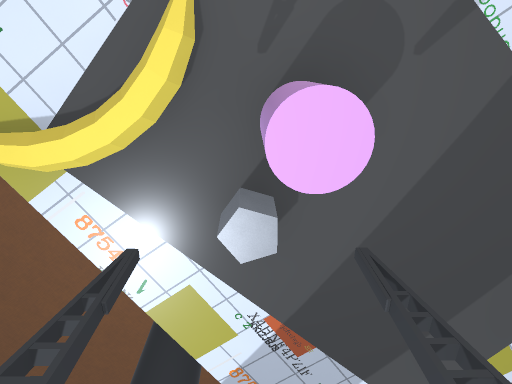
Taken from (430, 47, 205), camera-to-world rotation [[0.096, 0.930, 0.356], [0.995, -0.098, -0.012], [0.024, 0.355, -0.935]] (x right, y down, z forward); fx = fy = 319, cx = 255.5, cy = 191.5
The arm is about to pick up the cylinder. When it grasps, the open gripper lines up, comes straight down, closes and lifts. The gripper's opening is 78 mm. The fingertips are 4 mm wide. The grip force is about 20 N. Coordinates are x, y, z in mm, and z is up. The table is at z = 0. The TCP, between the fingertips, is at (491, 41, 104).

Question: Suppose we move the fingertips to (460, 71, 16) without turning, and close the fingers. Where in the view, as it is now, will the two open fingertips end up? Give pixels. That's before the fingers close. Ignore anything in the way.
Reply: (226, 121) and (359, 122)

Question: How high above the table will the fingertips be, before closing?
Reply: 16 mm

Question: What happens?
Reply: It's held firmly, and lifts cleanly.
